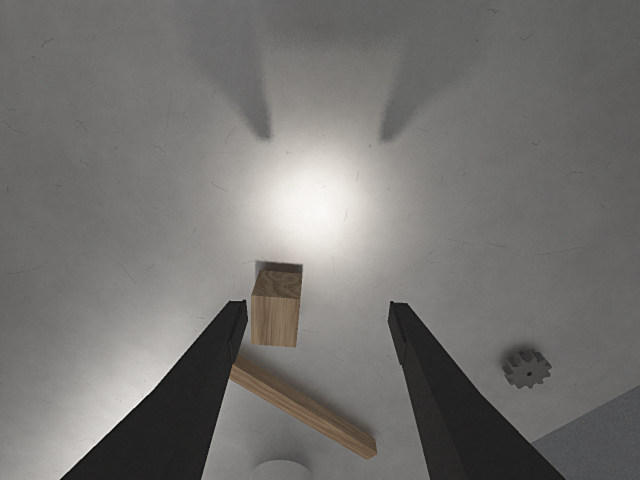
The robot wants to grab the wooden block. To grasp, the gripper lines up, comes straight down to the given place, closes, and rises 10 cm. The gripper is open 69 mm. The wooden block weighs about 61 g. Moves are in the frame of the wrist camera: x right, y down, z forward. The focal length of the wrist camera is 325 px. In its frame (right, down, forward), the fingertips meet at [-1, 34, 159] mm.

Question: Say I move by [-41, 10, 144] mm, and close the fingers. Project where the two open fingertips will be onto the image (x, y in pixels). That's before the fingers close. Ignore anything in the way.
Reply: [238, 287] and [312, 288]

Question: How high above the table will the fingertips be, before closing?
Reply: 23 mm

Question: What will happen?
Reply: It's held firmly, and lifts cleanly.

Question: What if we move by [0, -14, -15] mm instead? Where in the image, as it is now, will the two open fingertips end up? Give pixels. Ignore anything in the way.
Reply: [239, 284] and [395, 286]

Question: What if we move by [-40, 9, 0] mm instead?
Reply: [165, 328] and [307, 329]
